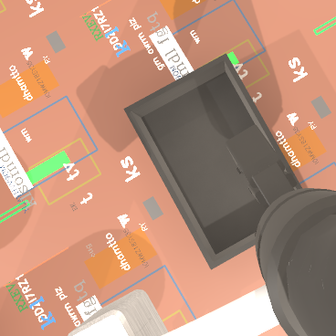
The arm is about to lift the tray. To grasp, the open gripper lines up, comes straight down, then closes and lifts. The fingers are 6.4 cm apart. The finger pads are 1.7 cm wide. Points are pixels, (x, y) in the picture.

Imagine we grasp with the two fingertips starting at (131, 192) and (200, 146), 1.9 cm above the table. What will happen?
It's held firmly, and lifts cleanly.
